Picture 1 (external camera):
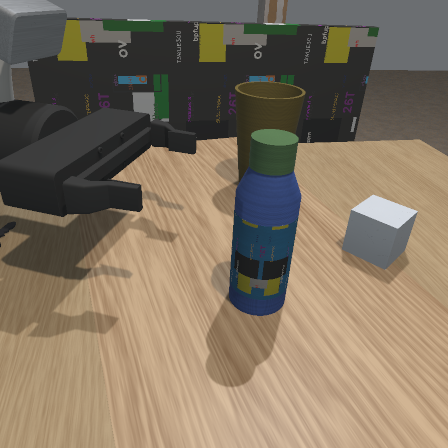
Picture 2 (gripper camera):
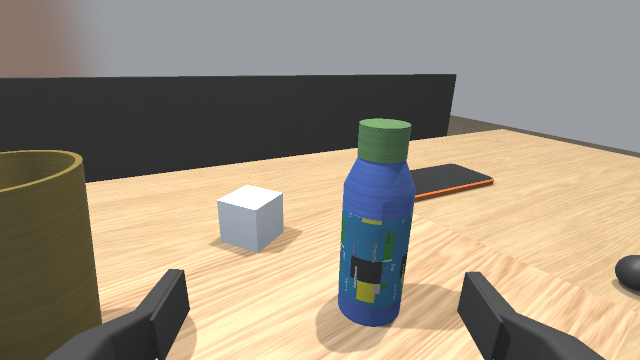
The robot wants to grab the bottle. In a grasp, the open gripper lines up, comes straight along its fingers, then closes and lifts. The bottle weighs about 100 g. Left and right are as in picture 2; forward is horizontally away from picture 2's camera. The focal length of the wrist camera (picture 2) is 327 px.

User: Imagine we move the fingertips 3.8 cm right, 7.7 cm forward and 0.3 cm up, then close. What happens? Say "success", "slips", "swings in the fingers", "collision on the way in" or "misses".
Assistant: success

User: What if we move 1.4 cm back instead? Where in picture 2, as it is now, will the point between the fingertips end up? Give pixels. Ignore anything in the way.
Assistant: (326, 320)

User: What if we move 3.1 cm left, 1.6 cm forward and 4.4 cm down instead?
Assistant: (255, 343)
